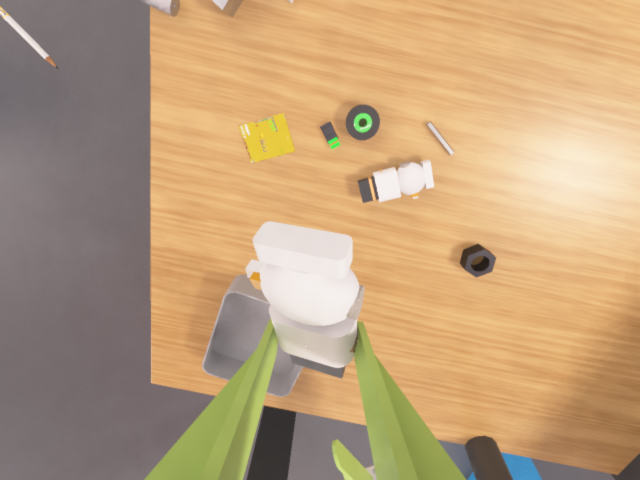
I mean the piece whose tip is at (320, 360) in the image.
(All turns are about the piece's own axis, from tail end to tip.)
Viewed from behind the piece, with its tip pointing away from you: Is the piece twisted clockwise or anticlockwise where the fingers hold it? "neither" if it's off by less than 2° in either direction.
Clockwise
